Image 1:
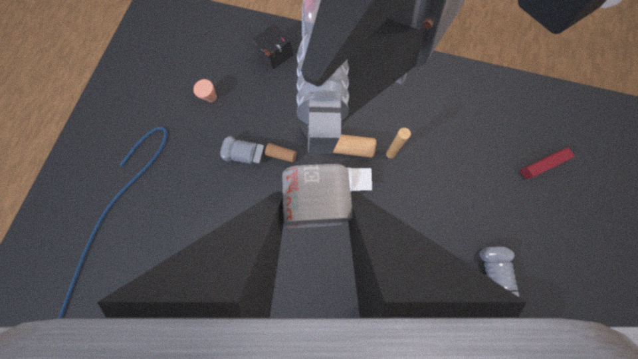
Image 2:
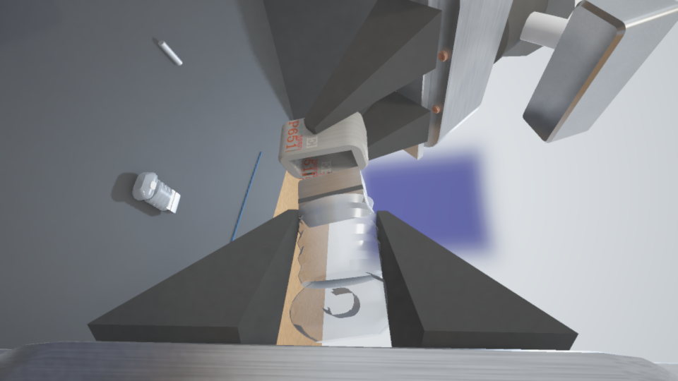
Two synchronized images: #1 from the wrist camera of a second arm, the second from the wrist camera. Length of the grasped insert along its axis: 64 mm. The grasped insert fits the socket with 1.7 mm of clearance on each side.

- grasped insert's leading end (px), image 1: x=322, y=146
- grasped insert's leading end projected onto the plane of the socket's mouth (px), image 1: x=324, y=174
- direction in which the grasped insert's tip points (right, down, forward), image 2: [-0.10, -0.84, 0.54]

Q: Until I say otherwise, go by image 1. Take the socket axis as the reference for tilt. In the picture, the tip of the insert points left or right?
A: left

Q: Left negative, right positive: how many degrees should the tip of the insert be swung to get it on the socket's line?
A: 4°
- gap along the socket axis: 12.8 mm
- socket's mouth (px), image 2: x=324, y=164
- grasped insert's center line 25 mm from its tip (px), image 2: x=337, y=230

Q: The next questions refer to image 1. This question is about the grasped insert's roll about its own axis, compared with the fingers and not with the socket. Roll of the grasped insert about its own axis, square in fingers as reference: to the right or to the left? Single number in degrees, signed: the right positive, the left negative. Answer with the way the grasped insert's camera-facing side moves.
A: 15

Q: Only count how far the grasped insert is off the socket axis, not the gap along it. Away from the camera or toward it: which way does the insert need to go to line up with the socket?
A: away
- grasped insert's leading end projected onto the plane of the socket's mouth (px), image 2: x=332, y=157
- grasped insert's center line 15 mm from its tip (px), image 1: x=322, y=113
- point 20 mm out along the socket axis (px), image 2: x=323, y=200
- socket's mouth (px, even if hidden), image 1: x=312, y=178

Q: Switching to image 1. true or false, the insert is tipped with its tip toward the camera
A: false
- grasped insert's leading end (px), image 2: x=331, y=180
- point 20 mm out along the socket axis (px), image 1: x=310, y=136
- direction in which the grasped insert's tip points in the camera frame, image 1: [0.00, 0.99, -0.13]

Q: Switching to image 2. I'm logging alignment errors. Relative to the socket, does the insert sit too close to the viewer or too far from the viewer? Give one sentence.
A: It sits too close to the viewer.

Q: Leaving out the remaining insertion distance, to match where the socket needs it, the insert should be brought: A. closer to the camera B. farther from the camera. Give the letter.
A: B
